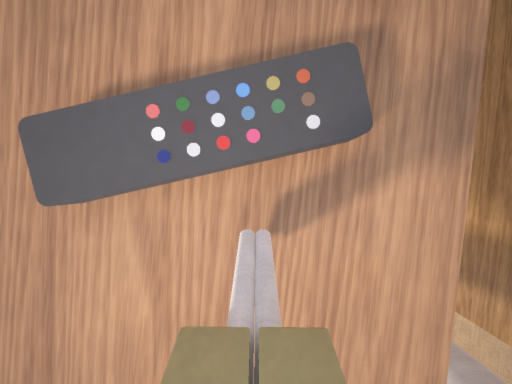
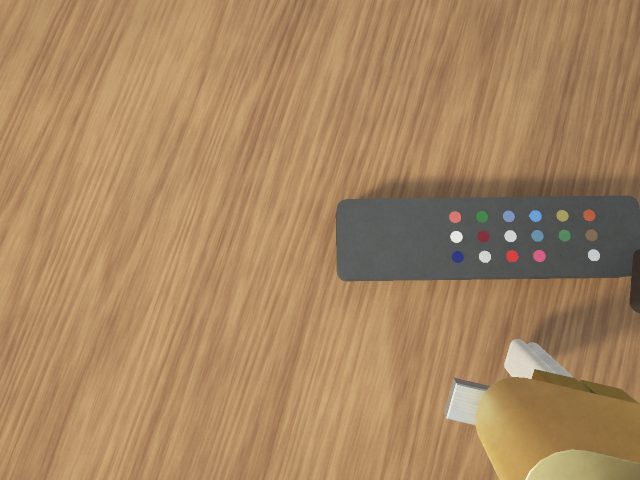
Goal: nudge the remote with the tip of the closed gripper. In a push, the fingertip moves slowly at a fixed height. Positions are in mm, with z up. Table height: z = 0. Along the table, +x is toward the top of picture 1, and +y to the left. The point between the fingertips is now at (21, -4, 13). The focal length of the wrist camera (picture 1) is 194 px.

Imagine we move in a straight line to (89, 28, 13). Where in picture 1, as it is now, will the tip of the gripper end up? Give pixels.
(196, 123)

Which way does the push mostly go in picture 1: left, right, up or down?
up

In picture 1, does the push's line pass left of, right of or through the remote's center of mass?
Through it

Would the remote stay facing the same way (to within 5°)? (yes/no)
yes

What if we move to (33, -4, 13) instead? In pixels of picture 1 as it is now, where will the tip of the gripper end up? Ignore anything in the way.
(255, 223)

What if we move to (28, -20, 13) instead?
(283, 232)
